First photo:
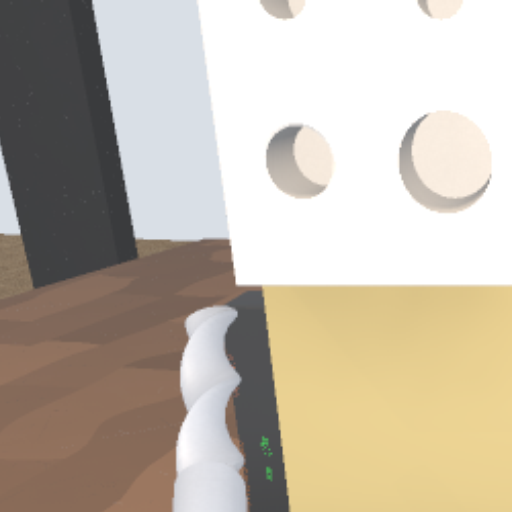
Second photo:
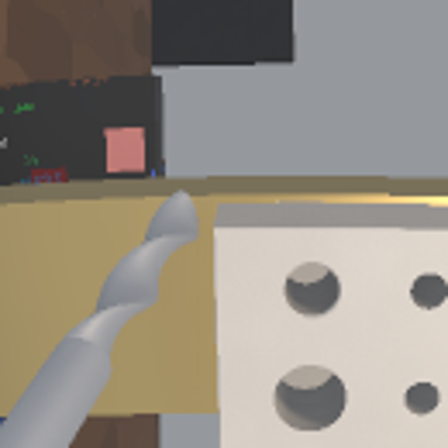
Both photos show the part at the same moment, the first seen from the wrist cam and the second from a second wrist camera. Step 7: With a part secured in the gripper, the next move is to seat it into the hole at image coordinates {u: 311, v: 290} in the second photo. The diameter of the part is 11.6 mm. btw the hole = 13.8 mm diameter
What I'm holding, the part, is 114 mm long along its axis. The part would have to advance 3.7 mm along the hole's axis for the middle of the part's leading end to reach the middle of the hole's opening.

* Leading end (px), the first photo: [211, 318]
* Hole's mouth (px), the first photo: [298, 163]
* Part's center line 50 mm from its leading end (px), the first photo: [210, 445]
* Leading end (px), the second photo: [186, 211]
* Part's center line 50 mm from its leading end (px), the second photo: [109, 322]
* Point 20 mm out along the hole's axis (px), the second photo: [316, 316]
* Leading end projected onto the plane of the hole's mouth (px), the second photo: [187, 208]
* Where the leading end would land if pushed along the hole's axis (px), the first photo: [216, 314]
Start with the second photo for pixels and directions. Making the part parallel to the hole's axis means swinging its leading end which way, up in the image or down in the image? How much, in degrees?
Down, 13.4°
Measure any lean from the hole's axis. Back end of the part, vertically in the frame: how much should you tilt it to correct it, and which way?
13.4°, up
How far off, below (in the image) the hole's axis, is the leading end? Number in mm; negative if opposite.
-21.3
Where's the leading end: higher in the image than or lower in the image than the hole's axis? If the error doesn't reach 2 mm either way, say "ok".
Higher
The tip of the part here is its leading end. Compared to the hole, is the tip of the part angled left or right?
Right.
